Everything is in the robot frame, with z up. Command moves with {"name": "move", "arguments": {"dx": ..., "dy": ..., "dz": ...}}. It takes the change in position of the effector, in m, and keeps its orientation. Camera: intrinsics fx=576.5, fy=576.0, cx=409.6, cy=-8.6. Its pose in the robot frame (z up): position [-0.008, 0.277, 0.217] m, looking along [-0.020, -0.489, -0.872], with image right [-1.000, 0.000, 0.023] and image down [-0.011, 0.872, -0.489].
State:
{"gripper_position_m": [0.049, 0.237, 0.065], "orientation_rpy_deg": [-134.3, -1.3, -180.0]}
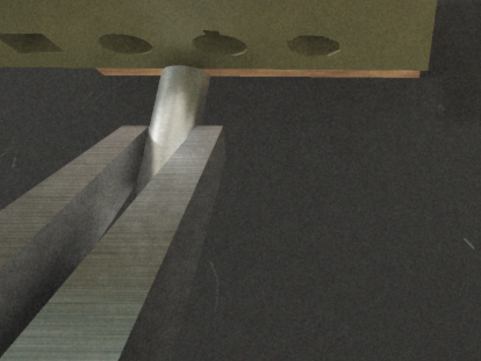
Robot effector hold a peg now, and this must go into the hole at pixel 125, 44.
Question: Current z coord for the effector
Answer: 0.065 m
